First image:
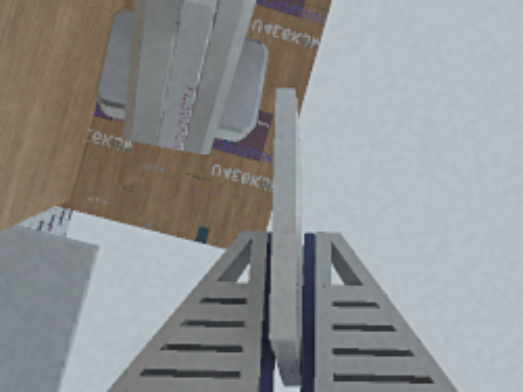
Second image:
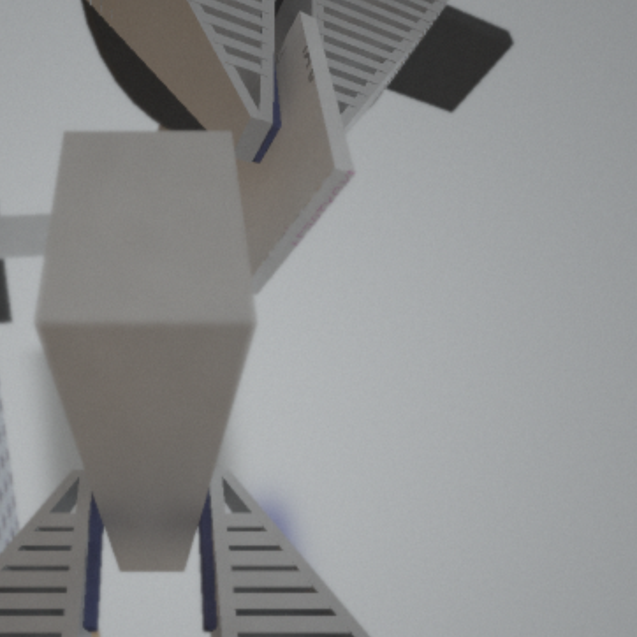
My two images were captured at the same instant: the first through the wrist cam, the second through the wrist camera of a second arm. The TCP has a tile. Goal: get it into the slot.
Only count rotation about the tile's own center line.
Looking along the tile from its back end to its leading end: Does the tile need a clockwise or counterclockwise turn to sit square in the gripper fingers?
Clockwise

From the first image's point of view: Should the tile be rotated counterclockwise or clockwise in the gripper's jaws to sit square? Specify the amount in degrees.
4° clockwise

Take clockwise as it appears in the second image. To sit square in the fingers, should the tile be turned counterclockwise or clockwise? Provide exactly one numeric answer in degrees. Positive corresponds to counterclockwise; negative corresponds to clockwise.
4

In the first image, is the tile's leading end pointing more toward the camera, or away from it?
Away
